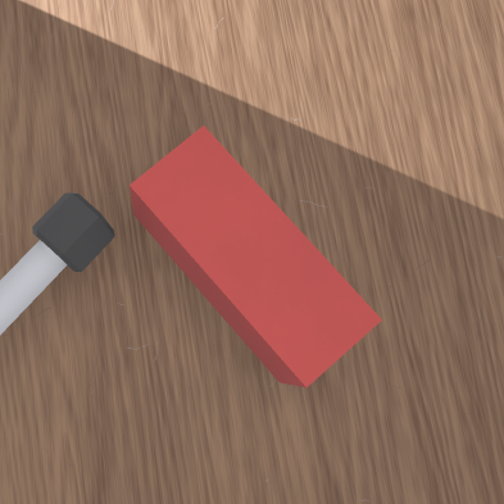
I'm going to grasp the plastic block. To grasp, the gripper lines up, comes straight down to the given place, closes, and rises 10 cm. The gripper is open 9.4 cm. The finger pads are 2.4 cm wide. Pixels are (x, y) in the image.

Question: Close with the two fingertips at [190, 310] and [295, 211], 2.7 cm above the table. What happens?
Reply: It's held firmly, and lifts cleanly.
